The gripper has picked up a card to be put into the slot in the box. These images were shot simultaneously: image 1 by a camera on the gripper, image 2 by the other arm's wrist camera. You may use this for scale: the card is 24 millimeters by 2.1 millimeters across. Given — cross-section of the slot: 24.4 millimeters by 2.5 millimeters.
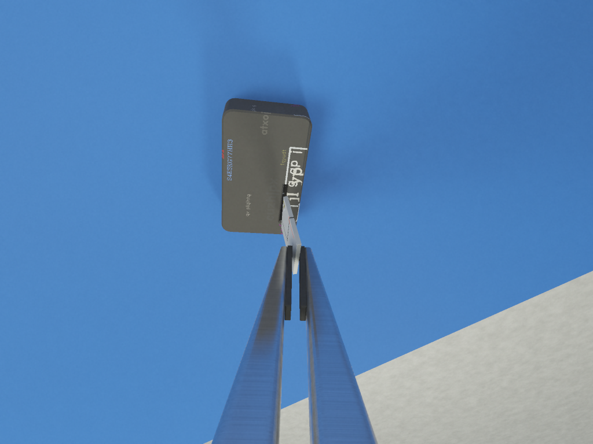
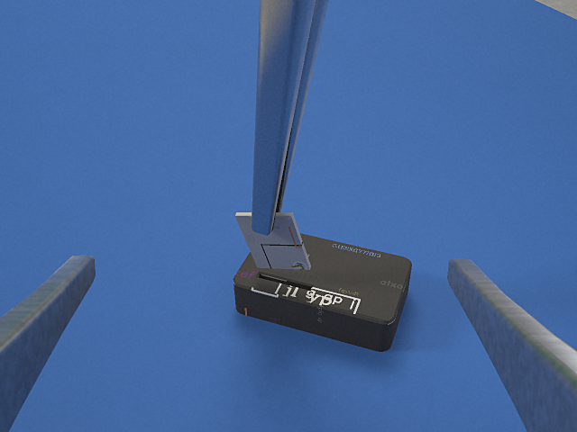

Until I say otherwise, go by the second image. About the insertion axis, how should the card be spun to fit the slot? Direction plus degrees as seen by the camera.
CW 4°
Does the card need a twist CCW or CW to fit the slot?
It needs a 4° twist CW.
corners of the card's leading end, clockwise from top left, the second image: x=258, y=264, x=311, y=266, x=310, y=270, x=257, y=268
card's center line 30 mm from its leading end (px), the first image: x=296, y=256
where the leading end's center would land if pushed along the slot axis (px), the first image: x=283, y=204
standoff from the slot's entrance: 8.0 mm
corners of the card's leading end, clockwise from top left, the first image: x=283, y=196, x=287, y=195, x=284, y=226, x=281, y=227
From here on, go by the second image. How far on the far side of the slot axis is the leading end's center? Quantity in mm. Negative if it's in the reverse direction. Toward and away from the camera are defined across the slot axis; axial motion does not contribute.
0.1
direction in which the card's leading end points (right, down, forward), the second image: [0.25, 0.71, 0.66]
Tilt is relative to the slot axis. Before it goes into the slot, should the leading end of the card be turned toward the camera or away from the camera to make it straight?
toward
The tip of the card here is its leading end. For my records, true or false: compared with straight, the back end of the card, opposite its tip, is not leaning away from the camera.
True
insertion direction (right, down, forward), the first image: [-0.08, -0.59, 0.80]
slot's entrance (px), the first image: x=283, y=203
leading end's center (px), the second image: x=284, y=267
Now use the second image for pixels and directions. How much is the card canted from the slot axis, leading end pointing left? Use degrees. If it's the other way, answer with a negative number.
-14
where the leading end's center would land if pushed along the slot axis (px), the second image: x=284, y=280
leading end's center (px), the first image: x=284, y=212
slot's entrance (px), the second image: x=284, y=281
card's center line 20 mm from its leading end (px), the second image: x=271, y=235
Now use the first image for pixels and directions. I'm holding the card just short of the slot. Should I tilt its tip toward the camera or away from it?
Away from the camera.
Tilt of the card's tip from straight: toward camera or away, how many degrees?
Toward, 13°
